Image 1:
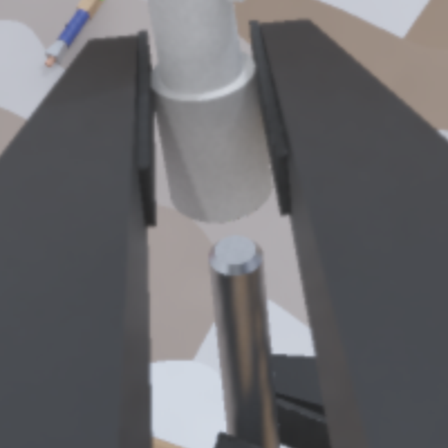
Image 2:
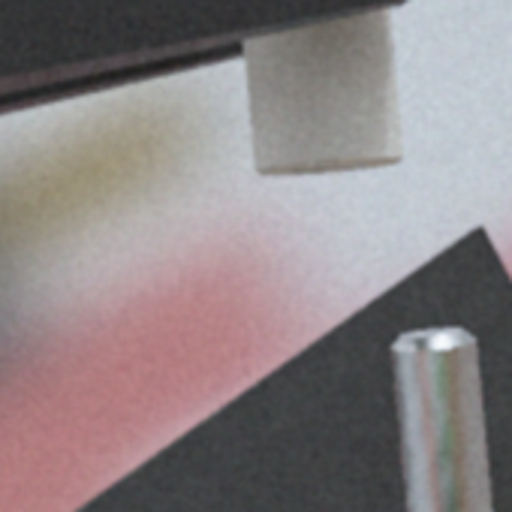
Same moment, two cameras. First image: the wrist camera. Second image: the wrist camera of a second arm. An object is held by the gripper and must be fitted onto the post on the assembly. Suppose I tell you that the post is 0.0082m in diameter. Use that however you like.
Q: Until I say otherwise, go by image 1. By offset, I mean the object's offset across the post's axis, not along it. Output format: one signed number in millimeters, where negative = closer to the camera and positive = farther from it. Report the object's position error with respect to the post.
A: -8.3
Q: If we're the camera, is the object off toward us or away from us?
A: toward us
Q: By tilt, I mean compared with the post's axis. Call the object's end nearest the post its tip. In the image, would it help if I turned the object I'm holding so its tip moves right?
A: No
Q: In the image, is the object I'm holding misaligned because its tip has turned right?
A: Yes
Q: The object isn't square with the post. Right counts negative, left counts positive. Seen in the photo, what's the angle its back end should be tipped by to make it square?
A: -3°
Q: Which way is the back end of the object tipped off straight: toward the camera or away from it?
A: The back end is tipped away from the camera.
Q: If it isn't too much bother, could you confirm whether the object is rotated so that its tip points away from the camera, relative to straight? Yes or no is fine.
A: No
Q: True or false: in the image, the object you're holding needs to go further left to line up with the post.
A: False
